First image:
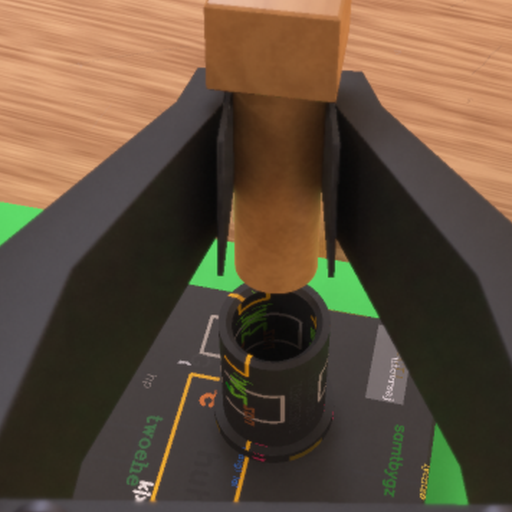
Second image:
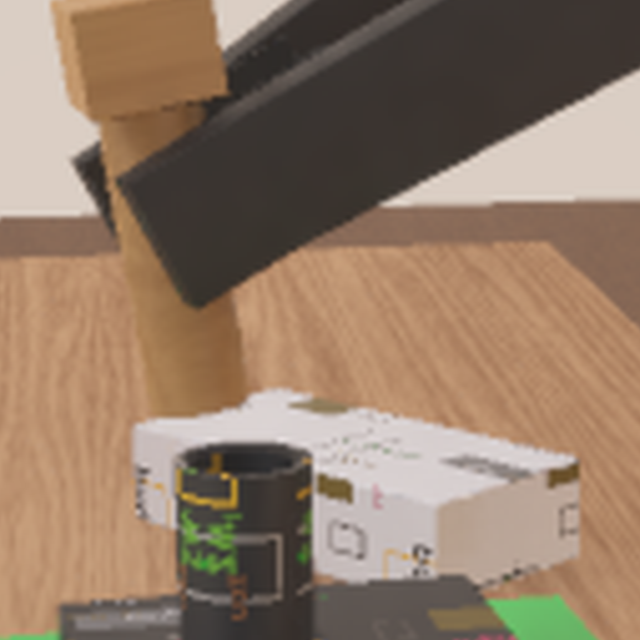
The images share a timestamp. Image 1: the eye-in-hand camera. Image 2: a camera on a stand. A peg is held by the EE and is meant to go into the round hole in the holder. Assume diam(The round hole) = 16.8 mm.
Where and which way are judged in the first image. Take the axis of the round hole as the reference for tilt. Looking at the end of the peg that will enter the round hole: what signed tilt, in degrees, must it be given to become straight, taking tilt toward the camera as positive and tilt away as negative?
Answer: -8.5°
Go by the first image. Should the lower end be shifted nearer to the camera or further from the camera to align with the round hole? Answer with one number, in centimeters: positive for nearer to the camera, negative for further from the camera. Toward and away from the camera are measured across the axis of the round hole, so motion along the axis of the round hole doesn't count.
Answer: 0.67
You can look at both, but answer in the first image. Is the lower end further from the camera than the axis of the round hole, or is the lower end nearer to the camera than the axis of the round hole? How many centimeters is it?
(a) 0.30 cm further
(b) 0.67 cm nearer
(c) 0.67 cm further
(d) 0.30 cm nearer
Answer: c
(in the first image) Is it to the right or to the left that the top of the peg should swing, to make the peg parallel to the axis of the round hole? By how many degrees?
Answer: Left, 0.6°
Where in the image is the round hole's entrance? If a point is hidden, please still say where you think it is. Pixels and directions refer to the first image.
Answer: (274, 321)
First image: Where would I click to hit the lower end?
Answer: (276, 263)
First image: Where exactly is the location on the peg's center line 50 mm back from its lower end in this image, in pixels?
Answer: (280, 49)
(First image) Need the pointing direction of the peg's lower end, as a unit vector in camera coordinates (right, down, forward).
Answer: [-0.04, 0.77, 0.63]
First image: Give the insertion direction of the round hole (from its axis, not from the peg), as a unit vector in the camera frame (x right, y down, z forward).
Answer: [-0.03, 0.67, 0.74]
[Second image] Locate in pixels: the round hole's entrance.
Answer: (243, 458)
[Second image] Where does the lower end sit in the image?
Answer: (201, 401)
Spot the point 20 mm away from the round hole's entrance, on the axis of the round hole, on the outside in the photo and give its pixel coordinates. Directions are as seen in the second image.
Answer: (240, 335)
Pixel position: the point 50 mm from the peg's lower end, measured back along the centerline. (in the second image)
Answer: (144, 85)
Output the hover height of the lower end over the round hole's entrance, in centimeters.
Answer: 1.00 cm
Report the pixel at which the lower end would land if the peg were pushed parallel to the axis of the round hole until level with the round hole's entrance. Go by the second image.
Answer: (202, 463)
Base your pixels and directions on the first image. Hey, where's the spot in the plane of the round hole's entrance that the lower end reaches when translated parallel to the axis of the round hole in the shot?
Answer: (276, 292)
